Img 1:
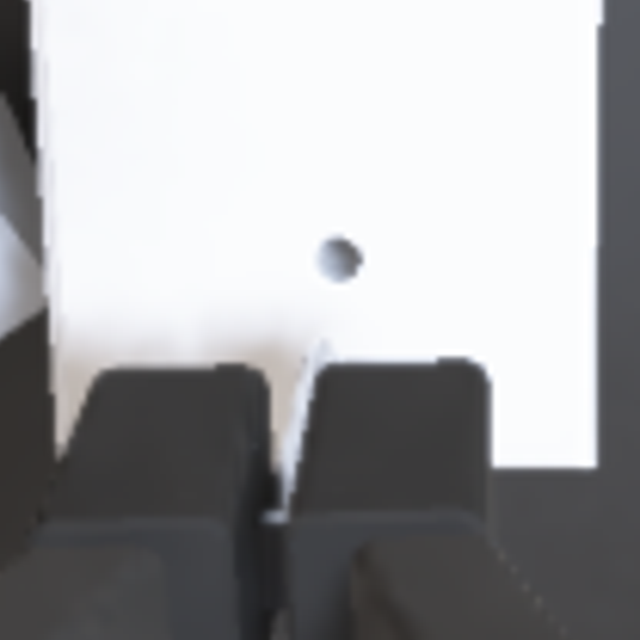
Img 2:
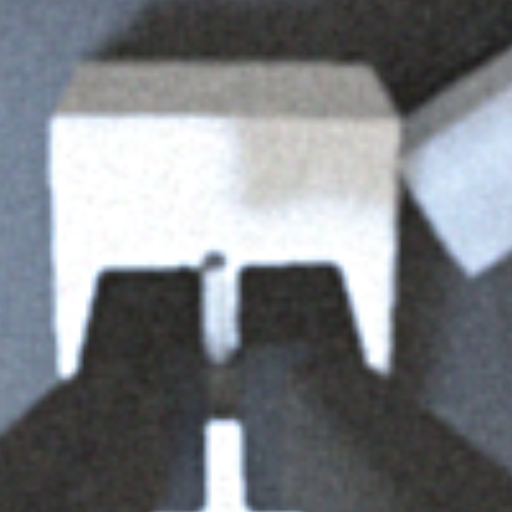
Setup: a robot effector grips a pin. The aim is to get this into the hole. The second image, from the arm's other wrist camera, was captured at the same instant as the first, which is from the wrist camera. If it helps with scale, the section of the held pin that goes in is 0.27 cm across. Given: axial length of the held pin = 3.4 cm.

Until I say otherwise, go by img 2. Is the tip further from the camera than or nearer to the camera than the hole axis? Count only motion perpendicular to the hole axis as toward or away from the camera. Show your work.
Img 2: tip at (217, 270), hole at (215, 263)
Img 1: tip at (326, 340), hole at (336, 262)
Let g be the gap along the axis, d the offset away from img 2's camera, and s the offset to the right in img 2
s ≈ 0.2 mm
In img 2 it looks 0.9 mm out along the axis: 0.34 g + 0.94 d = 0.9
In img 1 it looks 5.7 mm out along the axis: 0.37 g - 0.9 d + 0.22 s = 5.7
Solving: g = 9.4 mm, d = -2.4 mm
=> nearer
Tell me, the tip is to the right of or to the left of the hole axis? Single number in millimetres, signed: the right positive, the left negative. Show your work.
Tip at (217, 270), hole at (215, 263)
Gap along the axis ≈ 9.3 mm
Pushed straight in, it lands at (216, 244)
Its miss has a component of 1.6 px to the right
Scale that way ≈ 8.13 px/mm
Offset = 1.6 / 8.13 = 0.2 mm
=> +0.2
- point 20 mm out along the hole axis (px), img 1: (315, 368)
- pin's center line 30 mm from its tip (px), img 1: (284, 534)
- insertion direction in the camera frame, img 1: [-0.04, -0.31, 0.95]
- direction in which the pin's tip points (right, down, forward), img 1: [-0.03, -0.31, 0.95]
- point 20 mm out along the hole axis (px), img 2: (216, 325)
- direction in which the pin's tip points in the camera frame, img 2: [-0.04, -0.30, 0.95]
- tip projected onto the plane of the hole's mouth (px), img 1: (335, 292)
